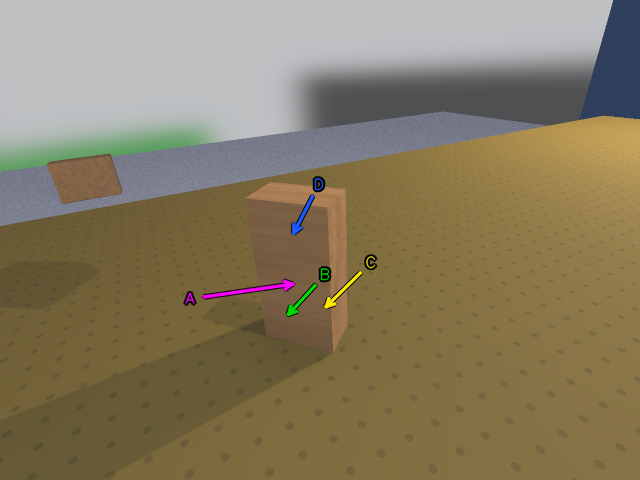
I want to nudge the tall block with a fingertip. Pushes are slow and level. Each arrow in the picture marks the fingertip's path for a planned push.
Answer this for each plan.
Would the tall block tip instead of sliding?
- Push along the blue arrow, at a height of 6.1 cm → Yes
